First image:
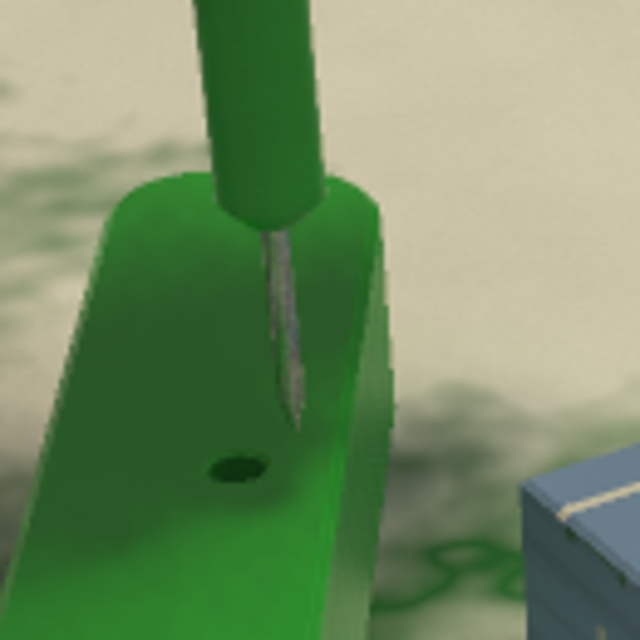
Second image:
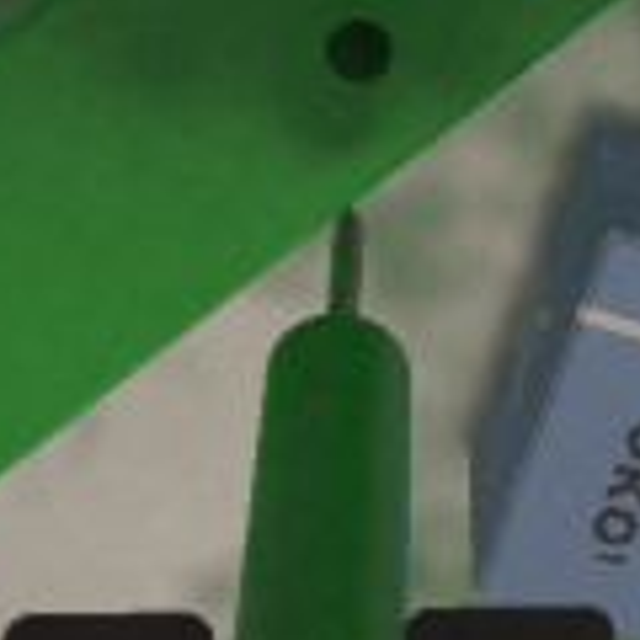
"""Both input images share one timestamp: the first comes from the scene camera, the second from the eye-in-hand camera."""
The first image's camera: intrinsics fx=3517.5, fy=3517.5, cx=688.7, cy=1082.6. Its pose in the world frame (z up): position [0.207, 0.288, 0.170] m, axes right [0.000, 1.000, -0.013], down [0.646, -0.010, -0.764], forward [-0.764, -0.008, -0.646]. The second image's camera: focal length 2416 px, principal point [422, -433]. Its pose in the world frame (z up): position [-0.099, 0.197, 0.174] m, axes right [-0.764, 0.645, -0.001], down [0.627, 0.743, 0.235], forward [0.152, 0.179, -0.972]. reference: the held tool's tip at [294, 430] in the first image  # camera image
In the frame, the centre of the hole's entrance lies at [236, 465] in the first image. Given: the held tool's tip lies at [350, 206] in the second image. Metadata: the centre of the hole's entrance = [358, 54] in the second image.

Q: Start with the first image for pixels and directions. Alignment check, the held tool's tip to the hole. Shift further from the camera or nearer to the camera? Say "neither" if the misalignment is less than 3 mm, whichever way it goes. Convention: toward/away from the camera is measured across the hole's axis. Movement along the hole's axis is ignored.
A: Further
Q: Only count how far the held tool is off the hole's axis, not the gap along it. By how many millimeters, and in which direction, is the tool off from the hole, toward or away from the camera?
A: 6.3 mm toward the camera
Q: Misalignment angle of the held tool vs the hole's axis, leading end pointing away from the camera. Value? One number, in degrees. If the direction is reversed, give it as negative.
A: 0
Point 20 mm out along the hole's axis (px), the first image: [212, 244]
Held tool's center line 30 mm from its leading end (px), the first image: [258, 78]
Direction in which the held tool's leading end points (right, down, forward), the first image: [0.02, 0.76, 0.65]
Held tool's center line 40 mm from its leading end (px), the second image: [323, 592]
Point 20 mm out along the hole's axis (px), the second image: [349, 196]
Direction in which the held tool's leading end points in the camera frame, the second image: [0.00, -0.23, 0.97]
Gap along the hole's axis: 6.4 mm
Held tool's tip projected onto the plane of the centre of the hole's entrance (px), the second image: [353, 161]
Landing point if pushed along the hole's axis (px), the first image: [301, 499]
